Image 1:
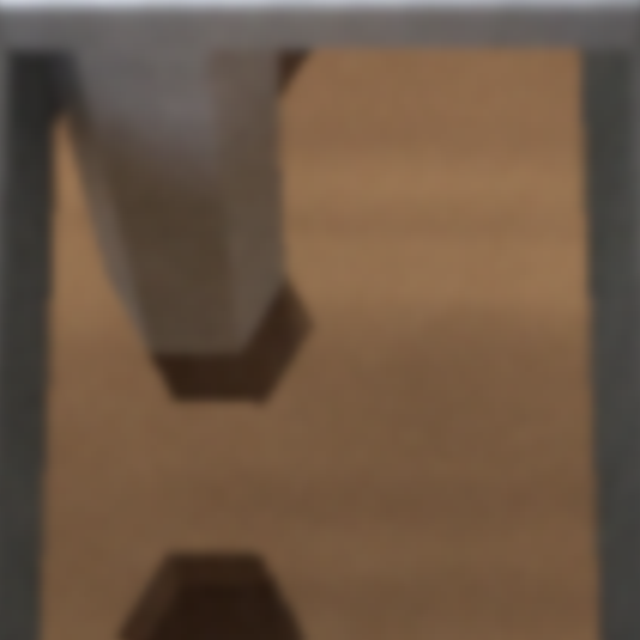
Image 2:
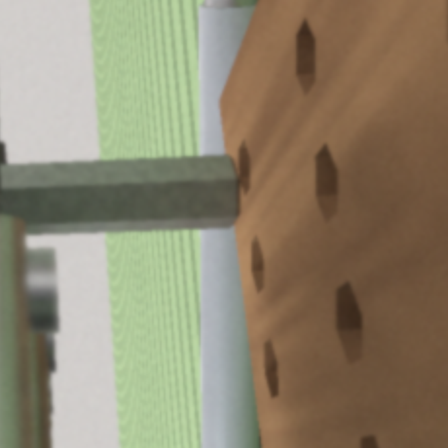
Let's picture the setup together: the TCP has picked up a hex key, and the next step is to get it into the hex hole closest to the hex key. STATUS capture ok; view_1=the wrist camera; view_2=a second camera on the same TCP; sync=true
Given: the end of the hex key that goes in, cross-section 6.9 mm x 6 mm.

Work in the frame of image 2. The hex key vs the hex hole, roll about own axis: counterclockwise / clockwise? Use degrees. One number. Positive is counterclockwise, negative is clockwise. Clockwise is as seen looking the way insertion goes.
1
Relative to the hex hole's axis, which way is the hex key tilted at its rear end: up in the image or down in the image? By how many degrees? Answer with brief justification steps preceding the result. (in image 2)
Tip at (234, 191)
20 mm back along its center line: (14, 200)
If it were straight, that would be at (15, 201)
The difference has a component of 1.5 px up in the image
At about 10.61 px/mm, that's 1.5 / 10.61 = 0.1 mm
Its rear end leans asin(0.1 / 20) = 0° that way
Answer: 0°
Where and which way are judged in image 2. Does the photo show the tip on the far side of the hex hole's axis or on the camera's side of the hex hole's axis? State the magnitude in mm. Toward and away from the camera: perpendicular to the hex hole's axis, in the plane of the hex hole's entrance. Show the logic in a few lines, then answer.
Image 2: tip at (234, 191), hex hole at (325, 183)
Image 1: tip at (196, 277), hex hole at (223, 323)
Let g be the gap along the axis, d the offset away from image 2's camera, and s the offset downward in image 2
s ≈ 0.3 mm
In image 2 it looks 7.7 mm out along the axis: 0.96 g + 0.27 d = 7.7
In image 1 it looks -0.6 mm across the axis (right is positive): -0.85 d - 0.53 s = -0.6
Solving: g = 7.9 mm, d = 0.5 mm
Answer: Far side, 0.5 mm
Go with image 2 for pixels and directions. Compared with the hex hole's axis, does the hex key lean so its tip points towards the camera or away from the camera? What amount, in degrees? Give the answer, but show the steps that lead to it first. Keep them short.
If it were straight, the hex key would be seen about 79° from end-on
It's seen about 78° from end-on
Its rear end leans 79 - 78 = 1° towards the camera, so its tip points away from the camera
Answer: Away, 1°
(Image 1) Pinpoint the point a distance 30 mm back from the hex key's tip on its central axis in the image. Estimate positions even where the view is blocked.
(153, 9)
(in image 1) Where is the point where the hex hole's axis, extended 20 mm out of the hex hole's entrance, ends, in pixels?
(192, 183)
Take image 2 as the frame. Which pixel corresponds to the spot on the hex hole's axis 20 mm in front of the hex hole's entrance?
(99, 194)
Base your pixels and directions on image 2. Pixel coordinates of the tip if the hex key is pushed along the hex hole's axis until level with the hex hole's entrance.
(324, 187)
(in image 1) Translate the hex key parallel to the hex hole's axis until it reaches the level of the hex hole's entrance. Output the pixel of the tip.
(208, 326)
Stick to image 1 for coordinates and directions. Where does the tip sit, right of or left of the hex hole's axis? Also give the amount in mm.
Left, 0.6 mm
